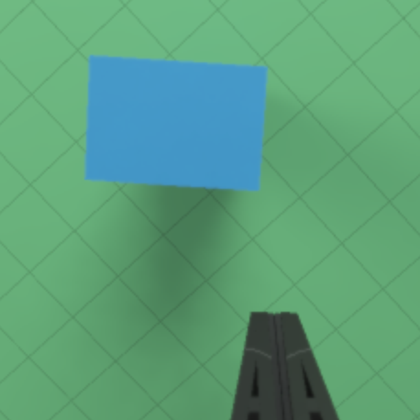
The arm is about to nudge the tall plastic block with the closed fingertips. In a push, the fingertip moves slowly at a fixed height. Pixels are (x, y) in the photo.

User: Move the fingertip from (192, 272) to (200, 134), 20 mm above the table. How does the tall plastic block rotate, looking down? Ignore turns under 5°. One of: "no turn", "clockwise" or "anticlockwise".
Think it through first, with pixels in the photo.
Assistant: In the photo, it goes mostly up.
The center of mass is at (194, 118). Projected to the push's height, it's at (201, 116).
The push's line passes through the center of mass.
Pushing up, through the center of mass, slides it with almost no turn.
Answer: no turn
